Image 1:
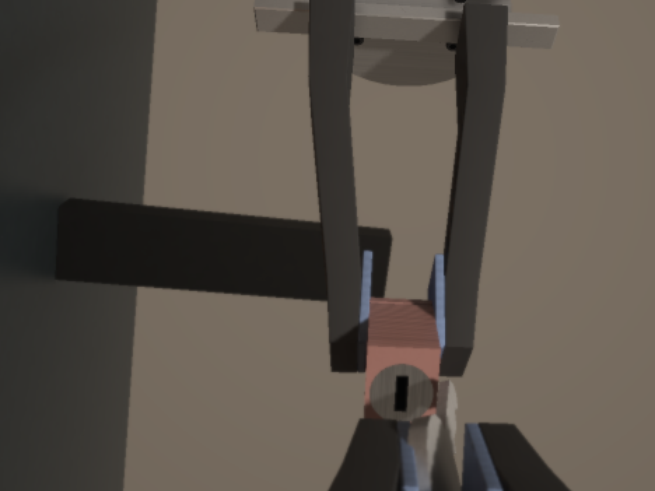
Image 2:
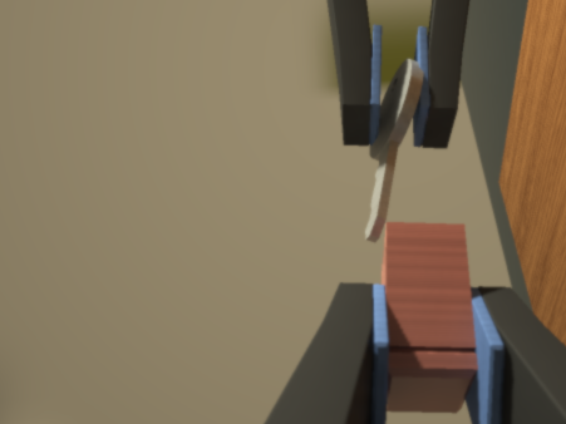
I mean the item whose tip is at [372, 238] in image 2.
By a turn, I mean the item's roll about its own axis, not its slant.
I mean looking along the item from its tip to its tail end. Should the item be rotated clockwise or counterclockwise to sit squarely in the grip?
counterclockwise
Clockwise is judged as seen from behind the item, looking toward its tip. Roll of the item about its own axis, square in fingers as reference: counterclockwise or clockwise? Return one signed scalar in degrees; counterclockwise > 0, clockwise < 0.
19
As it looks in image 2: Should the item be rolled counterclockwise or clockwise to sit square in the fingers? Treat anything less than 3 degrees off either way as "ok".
counterclockwise
